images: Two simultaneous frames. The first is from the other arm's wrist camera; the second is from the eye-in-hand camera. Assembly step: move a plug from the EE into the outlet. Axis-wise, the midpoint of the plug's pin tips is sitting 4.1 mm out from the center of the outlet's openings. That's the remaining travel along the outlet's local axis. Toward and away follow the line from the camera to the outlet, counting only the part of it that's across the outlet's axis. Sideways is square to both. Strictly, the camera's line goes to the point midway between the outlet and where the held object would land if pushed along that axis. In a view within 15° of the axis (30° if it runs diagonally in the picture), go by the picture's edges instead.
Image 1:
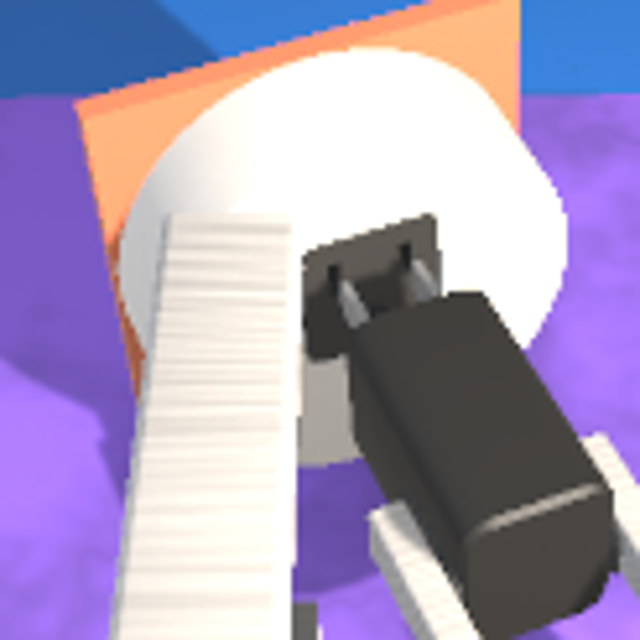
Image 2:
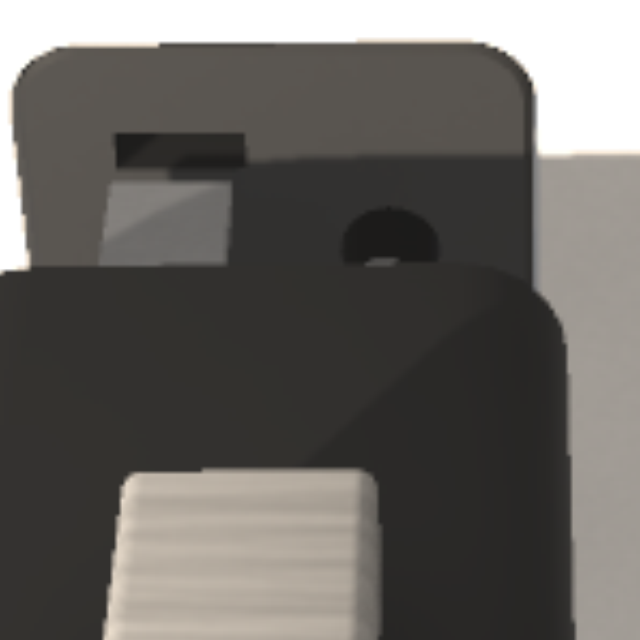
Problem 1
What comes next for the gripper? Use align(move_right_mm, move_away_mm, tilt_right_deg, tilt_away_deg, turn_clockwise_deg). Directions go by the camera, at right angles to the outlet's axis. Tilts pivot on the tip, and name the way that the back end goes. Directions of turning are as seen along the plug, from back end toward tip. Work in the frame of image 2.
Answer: align(0.2, 0.1, 0, 0, 0)
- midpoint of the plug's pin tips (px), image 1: [381, 305]
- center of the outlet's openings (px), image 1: [372, 291]
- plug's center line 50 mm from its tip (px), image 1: [506, 517]
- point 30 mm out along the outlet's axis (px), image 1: [442, 411]
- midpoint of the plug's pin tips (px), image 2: [276, 292]
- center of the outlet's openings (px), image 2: [282, 251]
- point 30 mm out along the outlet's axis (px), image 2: [257, 592]
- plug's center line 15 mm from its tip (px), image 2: [263, 457]
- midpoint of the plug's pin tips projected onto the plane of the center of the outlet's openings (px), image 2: [279, 250]
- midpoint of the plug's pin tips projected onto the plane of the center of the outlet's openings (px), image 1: [372, 290]
